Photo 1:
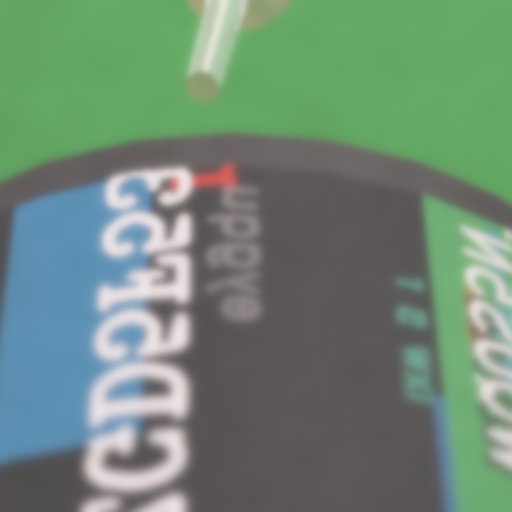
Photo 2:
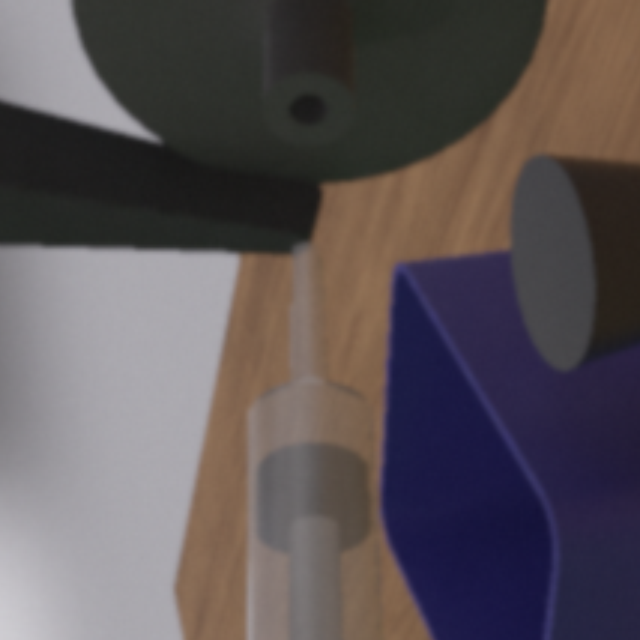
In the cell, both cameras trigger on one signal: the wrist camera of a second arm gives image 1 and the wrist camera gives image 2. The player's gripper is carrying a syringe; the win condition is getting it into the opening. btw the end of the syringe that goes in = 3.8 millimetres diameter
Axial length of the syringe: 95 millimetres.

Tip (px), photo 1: (202,86)
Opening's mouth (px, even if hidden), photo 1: (232,296)
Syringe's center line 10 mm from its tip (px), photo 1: (219,27)
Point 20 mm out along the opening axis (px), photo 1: (232,141)
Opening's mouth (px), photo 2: (308,109)
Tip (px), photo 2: (307,251)
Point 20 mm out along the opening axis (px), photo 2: (307,224)
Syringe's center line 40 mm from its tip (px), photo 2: (315,602)
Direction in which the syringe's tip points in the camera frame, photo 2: [-0.02, -0.77, 0.64]
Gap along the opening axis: 27 mm
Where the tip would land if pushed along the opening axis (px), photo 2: (308,91)
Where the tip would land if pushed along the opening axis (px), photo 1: (198,293)
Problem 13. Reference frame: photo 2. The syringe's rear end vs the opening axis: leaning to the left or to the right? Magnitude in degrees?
Right, 1°
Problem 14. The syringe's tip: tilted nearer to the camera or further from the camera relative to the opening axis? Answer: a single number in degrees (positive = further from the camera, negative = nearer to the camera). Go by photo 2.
-9
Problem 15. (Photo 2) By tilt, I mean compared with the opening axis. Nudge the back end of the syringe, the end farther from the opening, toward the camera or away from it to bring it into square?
Toward the camera
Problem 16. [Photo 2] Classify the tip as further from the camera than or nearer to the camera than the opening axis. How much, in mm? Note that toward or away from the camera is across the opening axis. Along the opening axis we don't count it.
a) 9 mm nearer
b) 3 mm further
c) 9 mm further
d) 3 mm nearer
d
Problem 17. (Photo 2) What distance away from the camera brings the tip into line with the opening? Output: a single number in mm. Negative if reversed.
3
